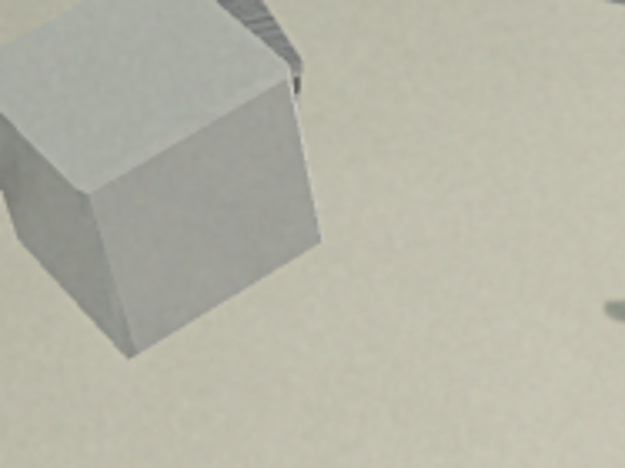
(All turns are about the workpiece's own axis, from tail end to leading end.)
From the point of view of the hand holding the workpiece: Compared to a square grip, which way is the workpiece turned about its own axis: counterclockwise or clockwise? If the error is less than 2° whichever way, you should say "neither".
Clockwise
